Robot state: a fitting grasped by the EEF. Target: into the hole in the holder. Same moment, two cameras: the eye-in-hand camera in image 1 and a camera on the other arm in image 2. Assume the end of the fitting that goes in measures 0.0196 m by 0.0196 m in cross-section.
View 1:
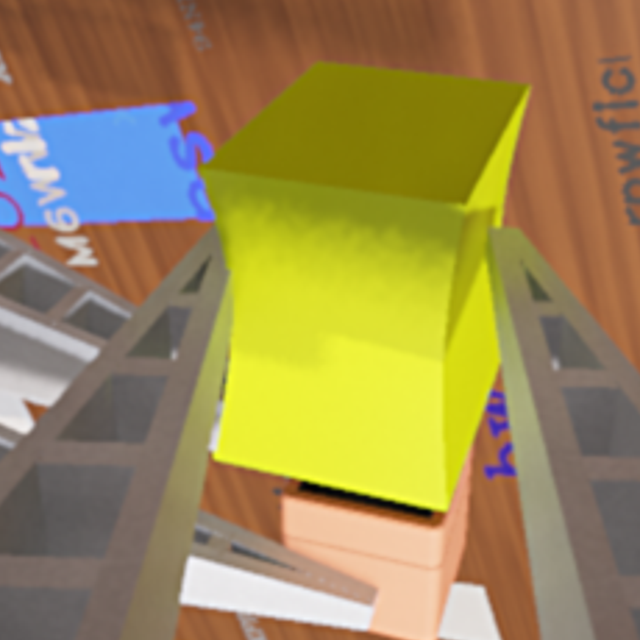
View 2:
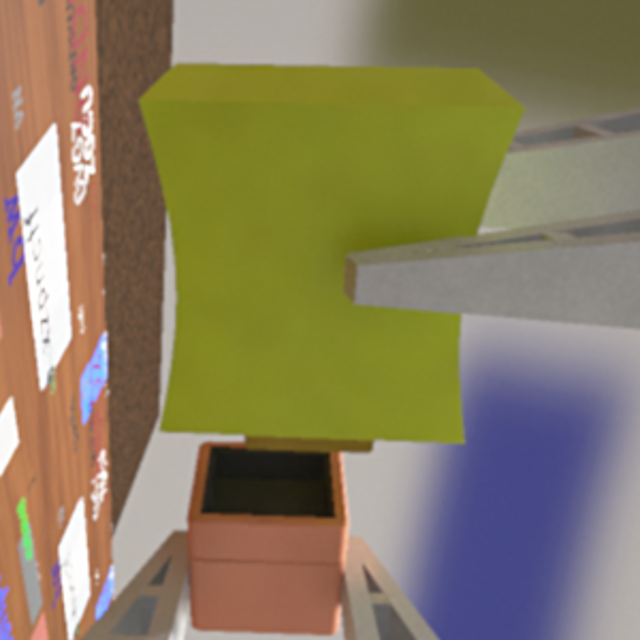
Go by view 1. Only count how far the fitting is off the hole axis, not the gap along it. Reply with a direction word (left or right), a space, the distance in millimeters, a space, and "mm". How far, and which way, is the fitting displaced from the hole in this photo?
left 1.4 mm
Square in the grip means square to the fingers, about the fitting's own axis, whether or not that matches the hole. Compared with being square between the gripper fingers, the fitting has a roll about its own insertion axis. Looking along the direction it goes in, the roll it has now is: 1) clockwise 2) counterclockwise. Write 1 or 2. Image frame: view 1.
1
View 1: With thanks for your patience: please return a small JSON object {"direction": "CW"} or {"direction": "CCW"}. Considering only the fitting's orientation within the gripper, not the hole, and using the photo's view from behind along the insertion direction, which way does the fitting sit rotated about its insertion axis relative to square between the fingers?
{"direction": "CW"}
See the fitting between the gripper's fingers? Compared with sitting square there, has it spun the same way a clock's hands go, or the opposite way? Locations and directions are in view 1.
It has spun the same way as a clock's hands, by 16.4°.
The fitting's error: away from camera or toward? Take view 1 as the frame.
Toward the camera.
